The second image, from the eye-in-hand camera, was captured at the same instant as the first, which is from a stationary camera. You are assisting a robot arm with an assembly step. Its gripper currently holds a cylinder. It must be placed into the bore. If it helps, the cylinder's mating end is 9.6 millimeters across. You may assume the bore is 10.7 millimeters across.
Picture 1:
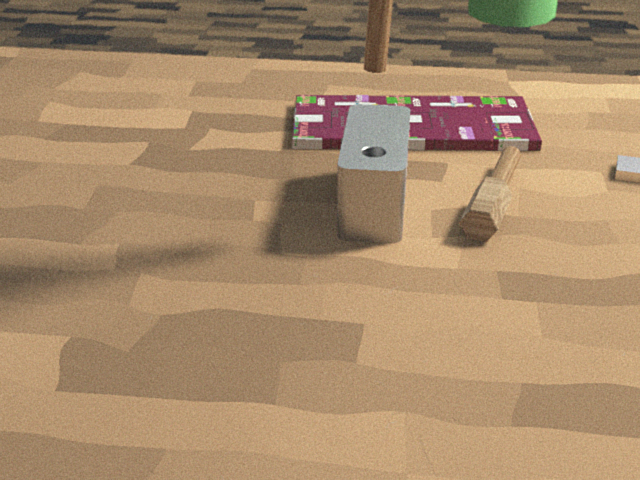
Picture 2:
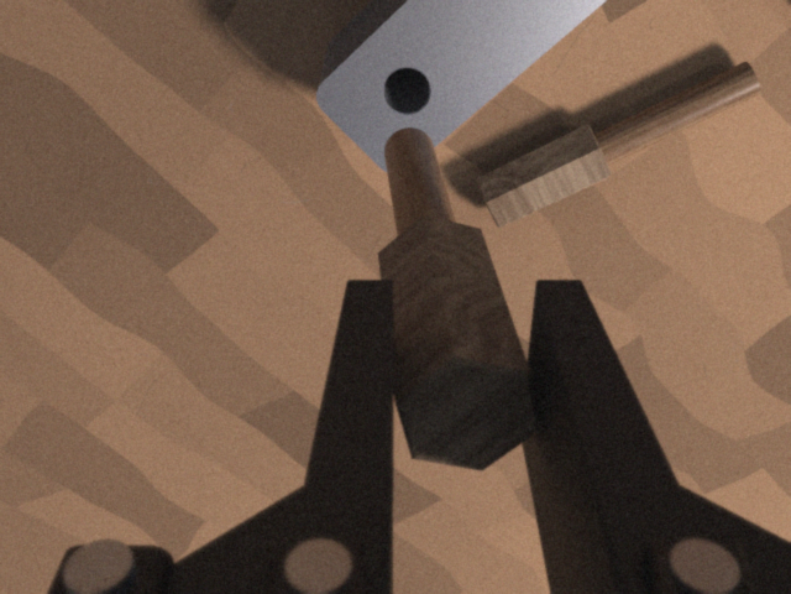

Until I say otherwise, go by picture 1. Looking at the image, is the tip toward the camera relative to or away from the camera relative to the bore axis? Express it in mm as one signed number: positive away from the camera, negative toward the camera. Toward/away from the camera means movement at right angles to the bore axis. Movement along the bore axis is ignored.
+0.8

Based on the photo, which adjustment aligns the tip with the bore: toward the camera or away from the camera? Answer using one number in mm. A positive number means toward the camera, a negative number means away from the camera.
+0.8

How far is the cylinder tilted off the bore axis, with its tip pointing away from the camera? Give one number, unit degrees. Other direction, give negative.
-3

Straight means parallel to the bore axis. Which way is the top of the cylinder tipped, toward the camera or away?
away

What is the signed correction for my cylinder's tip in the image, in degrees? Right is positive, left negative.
3°

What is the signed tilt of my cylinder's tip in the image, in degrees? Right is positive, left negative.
-3°

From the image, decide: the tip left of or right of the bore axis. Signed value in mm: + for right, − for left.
-0.8

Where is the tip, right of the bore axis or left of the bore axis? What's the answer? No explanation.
left
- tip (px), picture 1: (374, 69)
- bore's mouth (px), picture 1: (373, 151)
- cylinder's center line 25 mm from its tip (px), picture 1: (379, 10)
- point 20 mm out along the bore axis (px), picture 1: (375, 109)
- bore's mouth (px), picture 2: (406, 91)
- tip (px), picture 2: (409, 151)
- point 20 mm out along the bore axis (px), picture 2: (407, 122)
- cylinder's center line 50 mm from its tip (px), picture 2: (440, 291)
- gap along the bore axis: 38.0 mm
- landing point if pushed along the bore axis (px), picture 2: (406, 86)
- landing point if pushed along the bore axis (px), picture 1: (372, 151)

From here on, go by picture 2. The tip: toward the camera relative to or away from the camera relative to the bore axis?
toward

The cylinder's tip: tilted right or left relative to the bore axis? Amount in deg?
left, 4 degrees

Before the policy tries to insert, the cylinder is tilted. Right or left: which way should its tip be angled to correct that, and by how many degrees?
Right, 4 degrees
